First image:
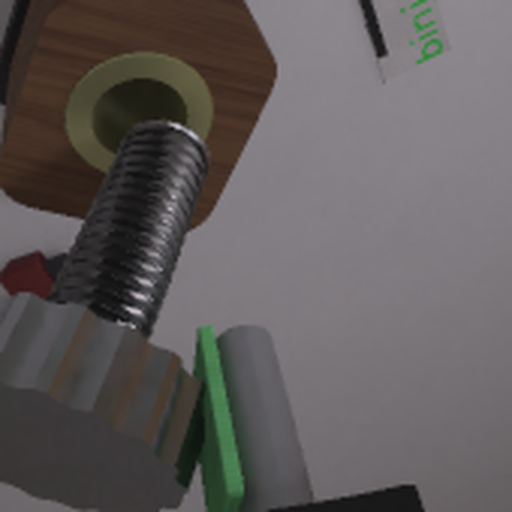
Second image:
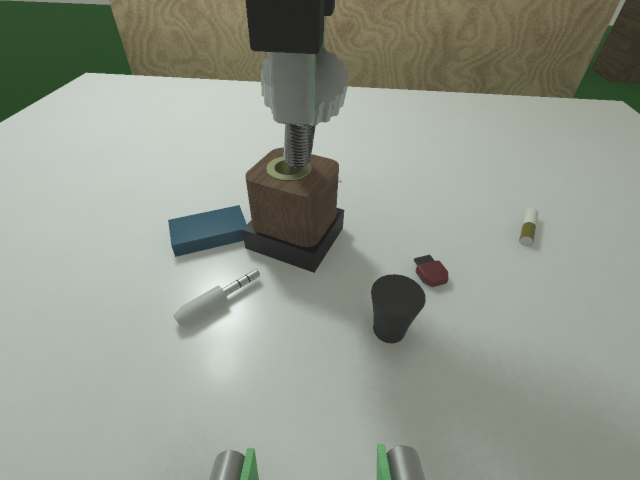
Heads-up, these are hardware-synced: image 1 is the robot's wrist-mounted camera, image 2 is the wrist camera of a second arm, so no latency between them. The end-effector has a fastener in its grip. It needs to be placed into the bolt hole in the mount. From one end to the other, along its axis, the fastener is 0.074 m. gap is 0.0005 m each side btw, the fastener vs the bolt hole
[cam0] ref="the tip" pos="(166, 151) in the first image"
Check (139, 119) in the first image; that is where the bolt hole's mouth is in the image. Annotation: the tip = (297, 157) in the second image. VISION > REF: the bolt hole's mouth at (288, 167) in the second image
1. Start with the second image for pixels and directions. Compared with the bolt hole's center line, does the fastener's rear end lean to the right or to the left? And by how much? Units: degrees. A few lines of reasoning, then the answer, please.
Tip at (297, 157)
30 mm back along its center line: (300, 128)
If it were straight, that would be at (296, 117)
The difference has a component of 3.3 px to the right
At about 1.52 px/mm, that's 3.3 / 1.52 = 2.2 mm
Its rear end leans asin(2.2 / 30) = 4° that way, so its tip points to the left
So: Right, 4°
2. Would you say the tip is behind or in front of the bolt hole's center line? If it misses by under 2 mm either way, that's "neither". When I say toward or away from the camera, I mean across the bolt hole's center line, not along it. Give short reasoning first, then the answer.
The second image: tip at (297, 157), bolt hole at (288, 167)
The first image: tip at (166, 151), bolt hole at (139, 119)
Let g be the gap along the axis, d the offset away from the second image's camera, and s the offset to the right in the second image
s ≈ 6.3 mm
In the second image it looks 6.5 mm out along the axis: 0.86 g + 0.52 d - 0.01 s = 6.5
In the first image it looks 4.8 mm across the axis (right is positive): 1.0 d + 0.04 s = 4.8
Solving: g = 4.9 mm, d = 4.5 mm
So: Behind
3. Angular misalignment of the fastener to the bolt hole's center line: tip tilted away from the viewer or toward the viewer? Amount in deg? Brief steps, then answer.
If it were straight, the fastener would be seen about 60° from end-on
It's seen about 38° from end-on
Its rear end leans 60 - 38 = 22° toward the viewer, so its tip points away from the viewer
So: Away, 22°
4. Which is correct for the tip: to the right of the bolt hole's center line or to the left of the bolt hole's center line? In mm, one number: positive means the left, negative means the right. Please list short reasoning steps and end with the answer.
Tip at (297, 157), bolt hole at (288, 167)
Gap along the axis ≈ 4.9 mm
Pushed straight in, it lands at (297, 163)
Its miss has a component of 8.6 px to the right
Scale that way ≈ 1.37 px/mm
Offset = 8.6 / 1.37 = 6.3 mm
So: -6.3
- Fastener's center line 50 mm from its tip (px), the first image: (89, 339)
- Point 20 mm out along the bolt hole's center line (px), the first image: (148, 175)
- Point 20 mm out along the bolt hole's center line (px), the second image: (287, 141)
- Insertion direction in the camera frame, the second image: [-0.02, 0.74, 0.68]
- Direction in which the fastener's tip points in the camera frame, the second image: [-0.12, 0.42, 0.90]
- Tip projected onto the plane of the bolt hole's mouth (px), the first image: (164, 138)
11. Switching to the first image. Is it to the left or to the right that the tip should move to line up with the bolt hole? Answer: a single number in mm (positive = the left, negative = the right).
4.6
